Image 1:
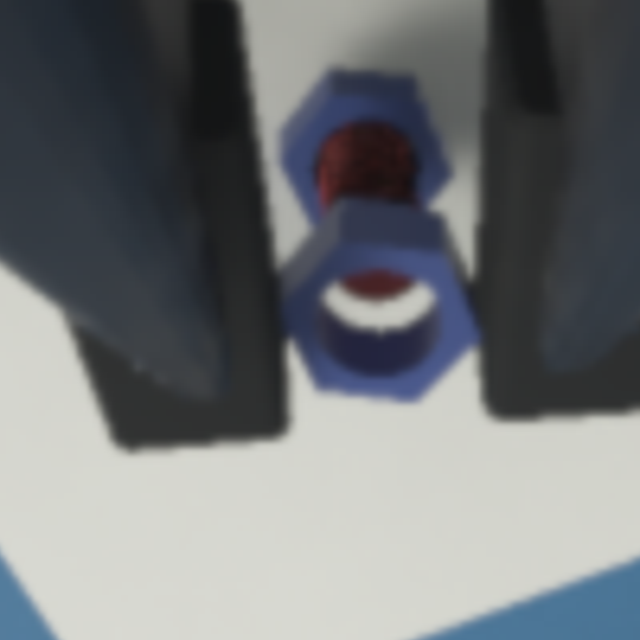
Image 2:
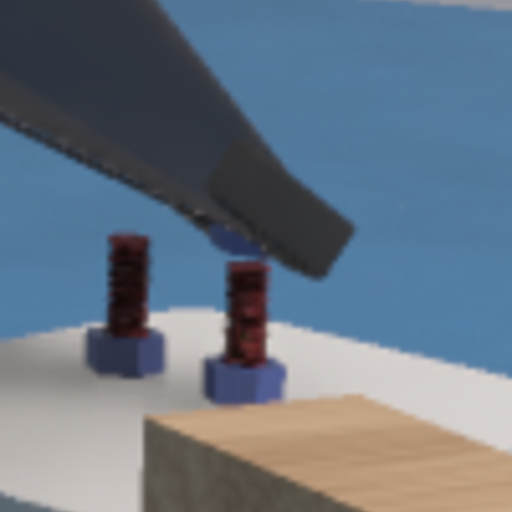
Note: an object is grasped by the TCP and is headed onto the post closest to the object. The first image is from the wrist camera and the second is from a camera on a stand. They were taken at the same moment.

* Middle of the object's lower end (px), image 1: (379, 276)
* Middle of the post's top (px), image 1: (377, 259)
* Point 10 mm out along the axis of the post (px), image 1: (388, 344)
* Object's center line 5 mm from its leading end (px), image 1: (378, 323)
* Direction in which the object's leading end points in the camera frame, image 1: [0.03, -0.64, 0.77]
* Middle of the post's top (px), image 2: (248, 264)
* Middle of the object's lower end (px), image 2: (250, 250)
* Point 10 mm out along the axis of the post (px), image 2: (252, 187)
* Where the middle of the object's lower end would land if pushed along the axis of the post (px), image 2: (249, 264)
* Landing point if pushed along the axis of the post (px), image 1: (377, 261)
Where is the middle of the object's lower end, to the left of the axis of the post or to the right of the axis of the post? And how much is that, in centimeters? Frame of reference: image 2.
0.02 cm right
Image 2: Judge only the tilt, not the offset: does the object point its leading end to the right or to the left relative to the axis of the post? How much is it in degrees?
5.0 deg left
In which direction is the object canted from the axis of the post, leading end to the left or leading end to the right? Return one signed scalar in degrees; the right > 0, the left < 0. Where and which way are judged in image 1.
4.0
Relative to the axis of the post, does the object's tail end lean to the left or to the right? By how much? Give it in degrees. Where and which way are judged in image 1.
4.0 deg left
